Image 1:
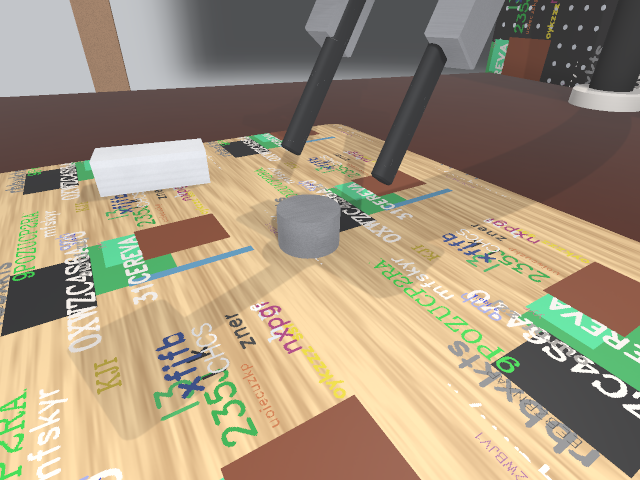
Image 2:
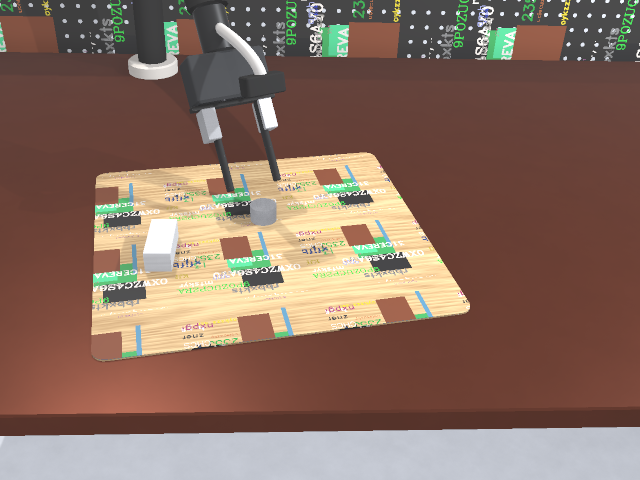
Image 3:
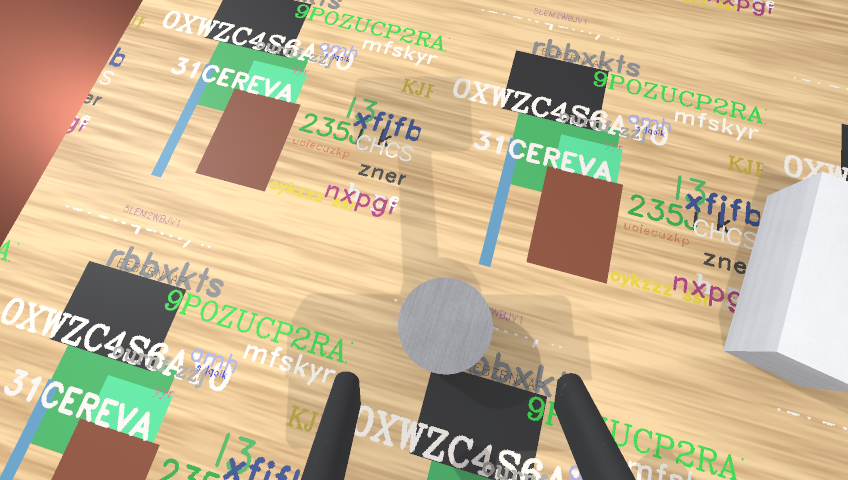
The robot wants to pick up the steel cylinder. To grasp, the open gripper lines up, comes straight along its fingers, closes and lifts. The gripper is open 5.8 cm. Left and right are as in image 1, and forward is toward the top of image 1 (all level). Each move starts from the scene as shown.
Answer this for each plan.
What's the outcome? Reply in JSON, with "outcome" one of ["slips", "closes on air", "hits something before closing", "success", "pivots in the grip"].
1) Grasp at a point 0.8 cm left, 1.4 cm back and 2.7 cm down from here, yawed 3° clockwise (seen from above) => {"outcome": "success"}
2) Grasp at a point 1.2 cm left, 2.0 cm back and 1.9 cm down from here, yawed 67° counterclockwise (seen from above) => {"outcome": "success"}
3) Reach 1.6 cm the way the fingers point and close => {"outcome": "closes on air"}
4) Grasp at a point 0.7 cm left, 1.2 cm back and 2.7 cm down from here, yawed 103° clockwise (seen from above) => {"outcome": "success"}
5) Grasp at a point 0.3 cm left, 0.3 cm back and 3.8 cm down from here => {"outcome": "hits something before closing"}
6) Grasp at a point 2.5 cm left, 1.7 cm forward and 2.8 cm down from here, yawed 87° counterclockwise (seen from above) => {"outcome": "closes on air"}
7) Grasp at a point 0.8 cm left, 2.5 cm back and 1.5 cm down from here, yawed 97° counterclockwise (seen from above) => {"outcome": "slips"}
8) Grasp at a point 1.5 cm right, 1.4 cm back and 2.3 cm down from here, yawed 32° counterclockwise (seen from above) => {"outcome": "hits something before closing"}
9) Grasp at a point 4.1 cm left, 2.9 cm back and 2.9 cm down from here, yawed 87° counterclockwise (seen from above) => {"outcome": "hits something before closing"}
